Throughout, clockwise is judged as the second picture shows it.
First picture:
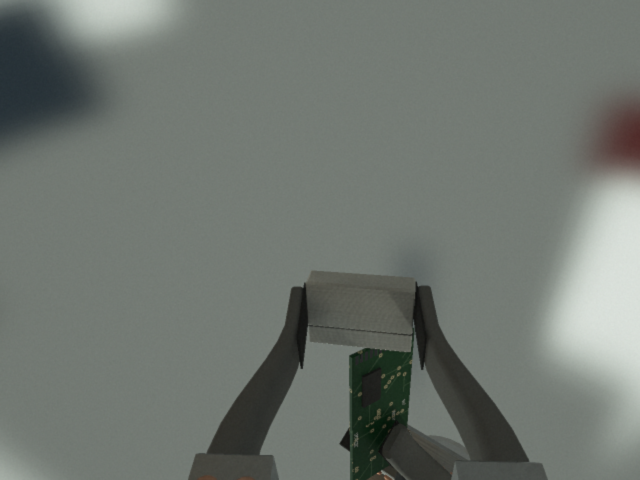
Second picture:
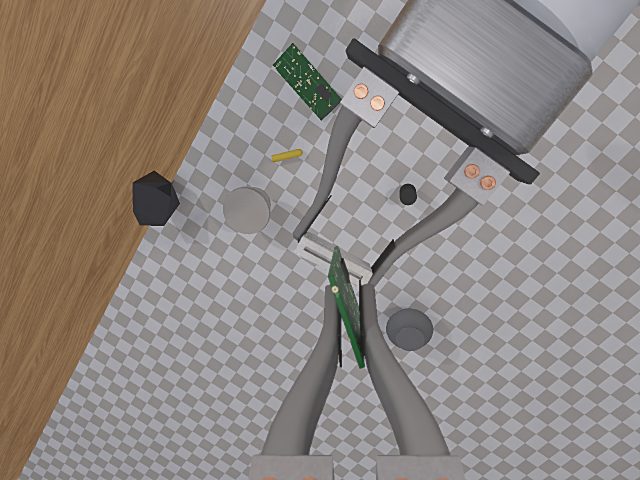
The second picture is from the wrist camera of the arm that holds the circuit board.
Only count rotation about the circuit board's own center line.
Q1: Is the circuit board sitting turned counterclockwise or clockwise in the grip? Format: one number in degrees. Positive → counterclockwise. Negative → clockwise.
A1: 17

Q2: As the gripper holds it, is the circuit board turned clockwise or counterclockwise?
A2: counterclockwise

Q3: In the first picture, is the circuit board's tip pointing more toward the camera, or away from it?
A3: toward
